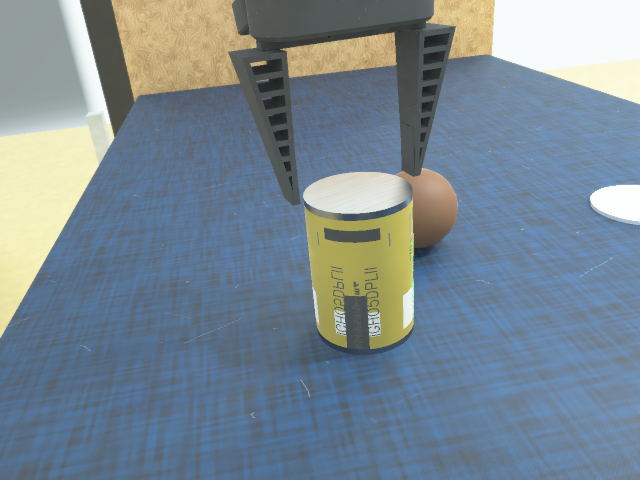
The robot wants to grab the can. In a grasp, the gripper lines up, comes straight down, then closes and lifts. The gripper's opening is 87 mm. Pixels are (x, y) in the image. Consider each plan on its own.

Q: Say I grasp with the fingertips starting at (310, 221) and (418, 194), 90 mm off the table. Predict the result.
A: A finger hits the can on the way in.

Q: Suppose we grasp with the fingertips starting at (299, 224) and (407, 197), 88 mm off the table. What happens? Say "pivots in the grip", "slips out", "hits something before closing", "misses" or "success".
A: success

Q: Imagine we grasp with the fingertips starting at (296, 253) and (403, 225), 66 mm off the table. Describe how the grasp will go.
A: It's held firmly, and lifts cleanly.

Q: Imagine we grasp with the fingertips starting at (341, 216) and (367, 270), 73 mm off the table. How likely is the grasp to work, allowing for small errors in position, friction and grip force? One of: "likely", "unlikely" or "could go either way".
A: likely

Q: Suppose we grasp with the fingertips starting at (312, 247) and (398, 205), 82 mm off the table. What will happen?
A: It's held firmly, and lifts cleanly.

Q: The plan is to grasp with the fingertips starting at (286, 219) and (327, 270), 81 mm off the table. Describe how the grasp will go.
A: It slips out as the fingers close.

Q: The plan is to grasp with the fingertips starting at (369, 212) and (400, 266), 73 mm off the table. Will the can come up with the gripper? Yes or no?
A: Yes

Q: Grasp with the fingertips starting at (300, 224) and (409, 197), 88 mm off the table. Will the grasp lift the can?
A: Yes.
